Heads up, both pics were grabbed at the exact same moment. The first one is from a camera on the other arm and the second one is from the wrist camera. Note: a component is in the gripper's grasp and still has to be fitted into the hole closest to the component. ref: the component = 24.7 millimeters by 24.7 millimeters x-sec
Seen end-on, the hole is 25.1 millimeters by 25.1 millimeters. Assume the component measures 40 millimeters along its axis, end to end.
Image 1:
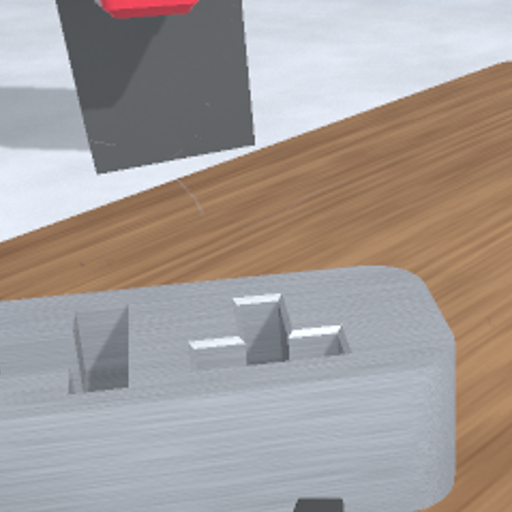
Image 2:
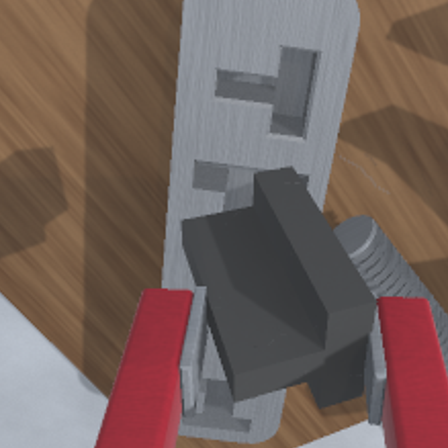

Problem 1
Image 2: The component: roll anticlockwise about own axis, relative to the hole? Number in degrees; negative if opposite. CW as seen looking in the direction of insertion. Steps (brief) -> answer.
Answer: Across its tip, its midline runs from x=181, y=233 to x=290, y=210
Matched to the hole, that would run from x=181, y=227 to x=289, y=216
So it's rolled about 7° anticlockwise
Answer: 7

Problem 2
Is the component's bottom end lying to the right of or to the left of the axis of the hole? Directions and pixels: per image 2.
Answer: Left

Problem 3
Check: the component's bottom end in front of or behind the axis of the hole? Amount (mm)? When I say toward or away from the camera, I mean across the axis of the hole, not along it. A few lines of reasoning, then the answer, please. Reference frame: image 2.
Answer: Image 2: tip at x=237, y=221, hole at x=262, y=91
Image 1: tip at x=161, y=112, hole at x=264, y=327
Let g be the gap along the axis, d the offset away from image 2's camera, and s the offset to the right in image 2
s ≈ -2.1 mm
In image 2 it looks 28.9 mm out along the axis: 0.42 g + 0.91 d + 0.01 s = 28.9
In image 1 it looks 36.2 mm out along the axis: 0.89 g - 0.03 d - 0.45 s = 36.2
Solving: g = 40.1 mm, d = 13.3 mm
Answer: 13.3 mm behind

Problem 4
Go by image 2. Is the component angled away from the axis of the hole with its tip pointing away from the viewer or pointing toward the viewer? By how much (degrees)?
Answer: 3° toward
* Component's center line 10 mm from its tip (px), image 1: x=153, y=60
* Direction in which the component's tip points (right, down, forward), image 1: [-0.06, 0.66, 0.75]
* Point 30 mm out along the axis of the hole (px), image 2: x=256, y=147
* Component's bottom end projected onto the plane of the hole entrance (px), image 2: x=249, y=135
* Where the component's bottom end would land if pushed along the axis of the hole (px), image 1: x=187, y=330

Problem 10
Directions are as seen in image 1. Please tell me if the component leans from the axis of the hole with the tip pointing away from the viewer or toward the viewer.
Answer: Away

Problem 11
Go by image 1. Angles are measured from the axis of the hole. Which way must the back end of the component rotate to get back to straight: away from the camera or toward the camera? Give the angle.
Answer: Away from the camera, 22°
